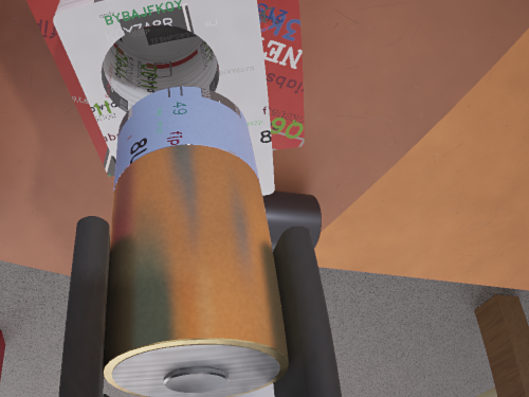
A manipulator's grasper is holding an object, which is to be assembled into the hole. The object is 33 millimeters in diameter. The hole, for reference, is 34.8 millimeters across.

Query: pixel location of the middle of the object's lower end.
x=183, y=138
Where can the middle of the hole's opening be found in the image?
x=160, y=76
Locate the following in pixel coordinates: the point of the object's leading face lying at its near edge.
x=181, y=85
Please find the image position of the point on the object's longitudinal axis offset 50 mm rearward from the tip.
x=194, y=321
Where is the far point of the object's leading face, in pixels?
x=184, y=182
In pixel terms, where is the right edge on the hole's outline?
x=219, y=74
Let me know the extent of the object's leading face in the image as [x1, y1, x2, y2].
[118, 85, 248, 182]
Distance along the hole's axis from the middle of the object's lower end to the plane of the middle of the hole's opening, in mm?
28 mm
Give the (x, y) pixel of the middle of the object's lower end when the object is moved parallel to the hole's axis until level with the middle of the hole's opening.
x=178, y=77
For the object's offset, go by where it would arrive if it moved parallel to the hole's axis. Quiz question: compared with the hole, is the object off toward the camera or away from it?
Away from it
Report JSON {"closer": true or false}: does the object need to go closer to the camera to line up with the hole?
{"closer": true}
